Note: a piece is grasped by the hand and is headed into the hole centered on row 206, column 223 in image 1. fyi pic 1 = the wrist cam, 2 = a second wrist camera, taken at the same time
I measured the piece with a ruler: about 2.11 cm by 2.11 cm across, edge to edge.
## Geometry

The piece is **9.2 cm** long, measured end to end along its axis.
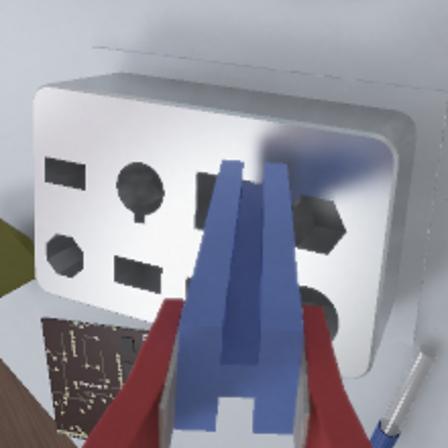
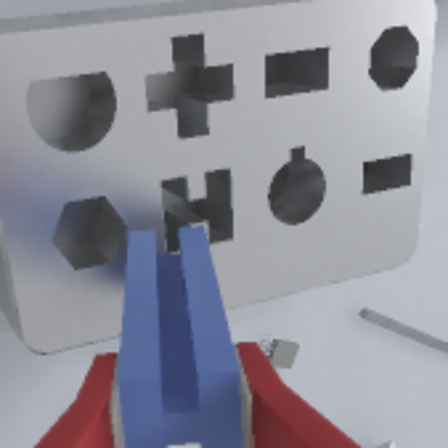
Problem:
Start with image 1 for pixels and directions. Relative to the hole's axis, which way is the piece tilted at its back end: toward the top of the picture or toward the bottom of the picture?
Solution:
Down
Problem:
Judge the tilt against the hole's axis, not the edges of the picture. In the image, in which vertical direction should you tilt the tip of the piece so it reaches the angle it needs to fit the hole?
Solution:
Down
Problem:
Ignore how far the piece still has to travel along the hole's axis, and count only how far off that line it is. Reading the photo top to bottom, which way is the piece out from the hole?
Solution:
Toward the top
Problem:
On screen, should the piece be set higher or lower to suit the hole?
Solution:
lower
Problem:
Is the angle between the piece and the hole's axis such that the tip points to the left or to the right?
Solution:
Left
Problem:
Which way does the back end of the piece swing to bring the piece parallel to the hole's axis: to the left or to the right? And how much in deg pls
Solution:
Left, 21°
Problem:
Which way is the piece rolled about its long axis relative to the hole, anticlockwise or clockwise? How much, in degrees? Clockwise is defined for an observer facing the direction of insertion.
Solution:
Clockwise, 1°
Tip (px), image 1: [252, 192]
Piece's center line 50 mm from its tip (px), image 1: [246, 265]
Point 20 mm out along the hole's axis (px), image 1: [196, 225]
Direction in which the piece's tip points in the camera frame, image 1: [-0.04, -0.24, 0.97]
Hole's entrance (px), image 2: [198, 211]
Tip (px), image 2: [169, 264]
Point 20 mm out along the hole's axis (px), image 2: [229, 228]
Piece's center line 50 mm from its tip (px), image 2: [175, 334]
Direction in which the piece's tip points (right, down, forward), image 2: [-0.04, -0.45, 0.89]
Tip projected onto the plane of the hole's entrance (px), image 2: [157, 255]
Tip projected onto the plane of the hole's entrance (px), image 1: [262, 184]
